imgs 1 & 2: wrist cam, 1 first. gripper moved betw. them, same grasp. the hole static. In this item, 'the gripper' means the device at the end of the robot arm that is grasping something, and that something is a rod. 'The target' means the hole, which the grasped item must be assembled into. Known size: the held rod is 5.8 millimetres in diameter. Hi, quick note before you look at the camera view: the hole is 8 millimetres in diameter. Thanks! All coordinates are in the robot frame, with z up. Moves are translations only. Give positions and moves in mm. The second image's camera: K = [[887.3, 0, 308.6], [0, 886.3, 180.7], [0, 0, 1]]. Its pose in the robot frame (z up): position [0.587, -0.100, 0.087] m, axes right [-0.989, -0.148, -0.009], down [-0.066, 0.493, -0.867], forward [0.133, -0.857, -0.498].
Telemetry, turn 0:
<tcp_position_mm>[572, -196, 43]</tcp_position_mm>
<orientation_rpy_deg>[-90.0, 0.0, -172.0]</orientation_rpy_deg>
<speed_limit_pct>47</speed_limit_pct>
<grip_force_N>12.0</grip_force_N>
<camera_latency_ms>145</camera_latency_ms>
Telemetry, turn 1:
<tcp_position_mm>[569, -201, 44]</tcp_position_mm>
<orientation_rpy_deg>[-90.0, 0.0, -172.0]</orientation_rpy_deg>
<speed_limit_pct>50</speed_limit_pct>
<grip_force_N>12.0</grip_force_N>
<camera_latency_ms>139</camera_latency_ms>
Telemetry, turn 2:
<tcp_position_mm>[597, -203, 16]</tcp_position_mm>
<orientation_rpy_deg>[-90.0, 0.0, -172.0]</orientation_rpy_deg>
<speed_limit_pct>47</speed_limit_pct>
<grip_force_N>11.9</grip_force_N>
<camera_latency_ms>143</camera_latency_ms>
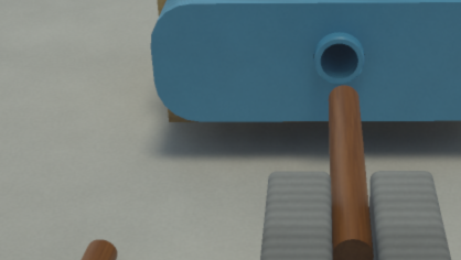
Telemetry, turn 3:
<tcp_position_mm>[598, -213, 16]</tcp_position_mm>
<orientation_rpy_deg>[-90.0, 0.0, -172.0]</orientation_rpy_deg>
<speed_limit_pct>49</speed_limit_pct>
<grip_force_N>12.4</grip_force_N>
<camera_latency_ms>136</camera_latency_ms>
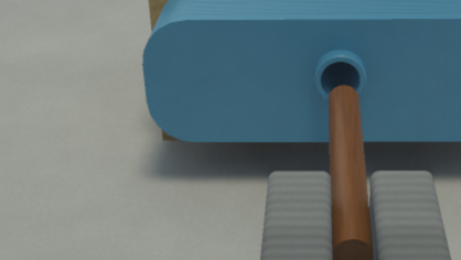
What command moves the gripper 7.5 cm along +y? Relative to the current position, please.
[0, 75, 0]
